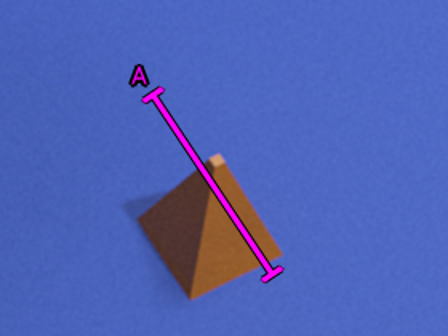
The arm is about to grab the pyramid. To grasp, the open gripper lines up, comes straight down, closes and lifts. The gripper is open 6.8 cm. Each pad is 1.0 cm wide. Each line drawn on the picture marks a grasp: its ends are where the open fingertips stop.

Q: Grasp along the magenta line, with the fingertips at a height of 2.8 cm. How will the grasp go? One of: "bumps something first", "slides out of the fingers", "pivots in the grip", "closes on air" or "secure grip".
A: secure grip
